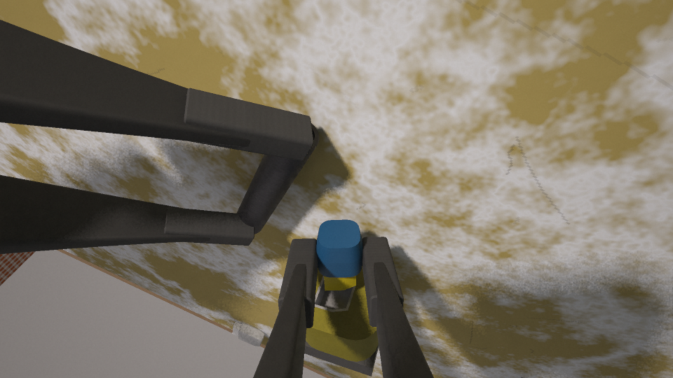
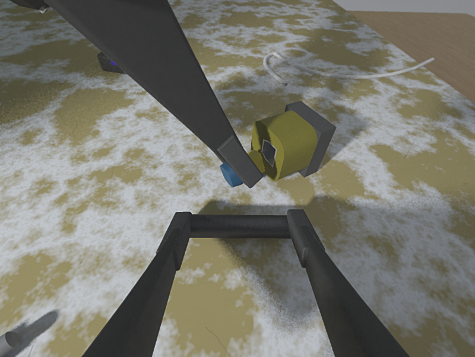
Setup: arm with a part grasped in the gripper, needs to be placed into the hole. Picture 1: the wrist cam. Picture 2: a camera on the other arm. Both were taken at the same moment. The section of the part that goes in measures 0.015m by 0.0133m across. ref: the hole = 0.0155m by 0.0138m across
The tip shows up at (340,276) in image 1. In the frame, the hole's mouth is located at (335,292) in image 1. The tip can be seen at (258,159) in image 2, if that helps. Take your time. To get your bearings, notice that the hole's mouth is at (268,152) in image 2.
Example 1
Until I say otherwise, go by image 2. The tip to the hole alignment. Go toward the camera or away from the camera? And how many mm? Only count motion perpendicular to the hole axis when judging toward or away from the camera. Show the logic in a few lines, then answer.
Image 2: tip at (258,159), hole at (268,152)
Image 1: tip at (340,276), hole at (335,292)
Let g be the gap along the axis, d the offset away from image 2's camera, and s the offset downward in image 2
s ≈ 2.2 mm
In image 2 it looks 8.6 mm out along the axis: 0.87 g + 0.5 d = 8.6
In image 1 it looks 3.1 mm across the axis (right is positive): 0.9 d - 0.43 s = 3.1
Solving: g = 7.3 mm, d = 4.5 mm
So: 4.5 mm toward

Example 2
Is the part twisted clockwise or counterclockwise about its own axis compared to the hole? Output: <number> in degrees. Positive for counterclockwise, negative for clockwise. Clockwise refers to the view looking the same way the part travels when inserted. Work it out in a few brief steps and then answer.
Across its tip, its midline runs from (256,150) to (260,167)
Matched to the hole, that would run from (258,152) to (258,165)
So it's rolled about 19° counterclockwise
So: 19

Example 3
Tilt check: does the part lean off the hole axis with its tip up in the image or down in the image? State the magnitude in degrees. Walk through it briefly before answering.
Tip at (258,159)
20 mm back along its center line: (235,171)
If it were straight, that would be at (234,168)
The difference has a component of 3.3 px down in the image
At about 1.42 px/mm, that's 3.3 / 1.42 = 2.3 mm
Its back end leans asin(2.3 / 20) = 7° that way, so its tip points up in the image
So: 7° up

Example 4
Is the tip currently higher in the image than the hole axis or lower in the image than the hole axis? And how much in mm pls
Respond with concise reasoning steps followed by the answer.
Tip at (258,159), hole at (268,152)
Gap along the axis ≈ 7.4 mm
Pushed straight in, it lands at (266,155)
Its miss has a component of 3.0 px down in the image
Scale that way ≈ 1.37 px/mm
Offset = 3.0 / 1.37 = 2.2 mm
So: 2.2 mm lower

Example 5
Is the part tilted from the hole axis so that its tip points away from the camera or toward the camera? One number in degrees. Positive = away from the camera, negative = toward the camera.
-6

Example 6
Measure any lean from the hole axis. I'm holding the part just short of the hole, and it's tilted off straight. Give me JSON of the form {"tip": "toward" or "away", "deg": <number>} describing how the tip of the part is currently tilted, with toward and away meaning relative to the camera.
{"tip": "toward", "deg": 6}
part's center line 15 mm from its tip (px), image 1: (339,253)
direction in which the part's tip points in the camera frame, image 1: [0.02, 0.77, 0.64]
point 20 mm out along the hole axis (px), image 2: (244,161)
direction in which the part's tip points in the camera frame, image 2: [0.85, -0.47, 0.24]
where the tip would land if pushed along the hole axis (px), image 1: (340,283)
